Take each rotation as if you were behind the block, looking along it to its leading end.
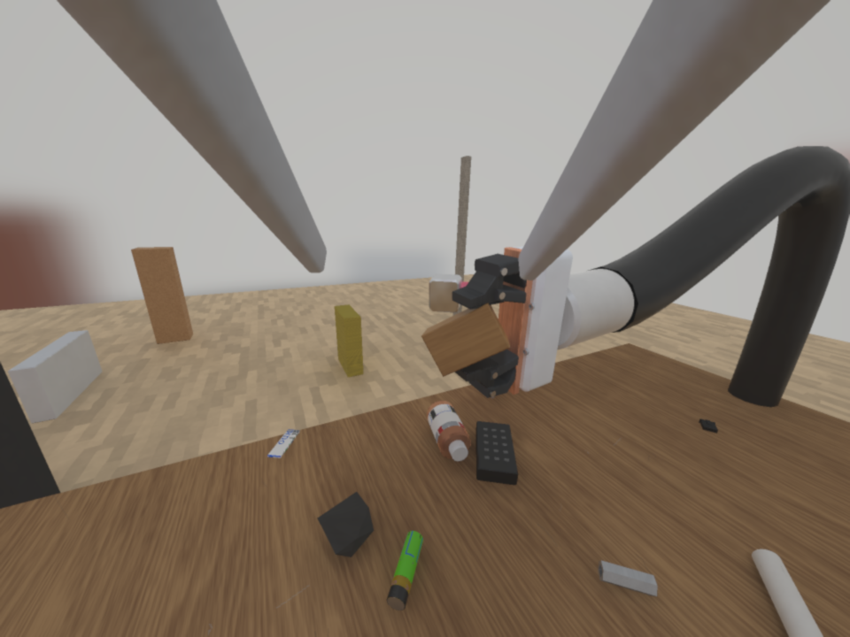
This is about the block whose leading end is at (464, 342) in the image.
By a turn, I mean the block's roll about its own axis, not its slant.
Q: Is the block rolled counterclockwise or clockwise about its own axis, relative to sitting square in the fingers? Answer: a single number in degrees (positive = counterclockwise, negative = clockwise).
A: -30.1

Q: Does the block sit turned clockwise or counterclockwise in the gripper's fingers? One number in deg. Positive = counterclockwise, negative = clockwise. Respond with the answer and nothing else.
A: -30.1

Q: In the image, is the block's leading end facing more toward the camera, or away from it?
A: Toward
